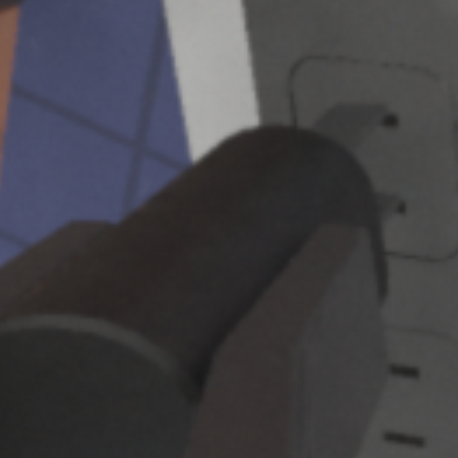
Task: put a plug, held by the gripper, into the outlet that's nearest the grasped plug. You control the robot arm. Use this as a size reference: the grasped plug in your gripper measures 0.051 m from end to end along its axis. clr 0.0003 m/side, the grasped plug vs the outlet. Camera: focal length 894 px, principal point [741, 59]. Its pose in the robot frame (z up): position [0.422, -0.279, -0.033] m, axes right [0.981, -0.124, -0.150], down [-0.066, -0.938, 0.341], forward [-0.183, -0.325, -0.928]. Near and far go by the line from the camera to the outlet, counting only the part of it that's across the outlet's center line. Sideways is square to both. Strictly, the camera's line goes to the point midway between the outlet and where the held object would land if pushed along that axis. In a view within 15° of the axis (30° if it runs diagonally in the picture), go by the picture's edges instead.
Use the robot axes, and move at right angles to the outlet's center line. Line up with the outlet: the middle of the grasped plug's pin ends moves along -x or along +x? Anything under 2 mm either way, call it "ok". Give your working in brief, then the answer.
Move toward the bottom of the picture ≈ 1.5 mm, along [0.54, -0.84, 0.00]
Move to the far side ≈ 2.3 mm, along [-0.84, -0.54, 0.00]
x: 1.5 × 0.54 + 2.3 × -0.84 = -1.1 mm
=> ok

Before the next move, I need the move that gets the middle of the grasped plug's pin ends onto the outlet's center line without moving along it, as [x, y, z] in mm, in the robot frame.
[-1.1, -2.5, 0.0]

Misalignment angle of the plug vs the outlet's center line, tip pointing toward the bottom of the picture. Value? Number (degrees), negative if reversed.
-6

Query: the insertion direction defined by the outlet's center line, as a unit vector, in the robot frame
[0.00, 0.00, -1.00]

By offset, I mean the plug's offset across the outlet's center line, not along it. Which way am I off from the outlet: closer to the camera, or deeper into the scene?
Closer to the camera.

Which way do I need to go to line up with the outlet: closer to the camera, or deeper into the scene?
Deeper into the scene.

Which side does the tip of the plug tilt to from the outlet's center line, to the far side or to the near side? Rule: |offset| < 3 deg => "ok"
far side

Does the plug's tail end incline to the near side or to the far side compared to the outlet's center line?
near side

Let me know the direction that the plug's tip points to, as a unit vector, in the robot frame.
[-0.13, 0.03, -0.99]
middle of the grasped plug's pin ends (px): [370, 152]
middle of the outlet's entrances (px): [377, 162]
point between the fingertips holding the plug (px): [234, 300]
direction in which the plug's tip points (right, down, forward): [0.02, -0.36, 0.93]
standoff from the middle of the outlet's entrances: 2.3 mm
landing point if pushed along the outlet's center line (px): [380, 145]
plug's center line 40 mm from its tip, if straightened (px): [122, 356]
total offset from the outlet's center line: 2.7 mm
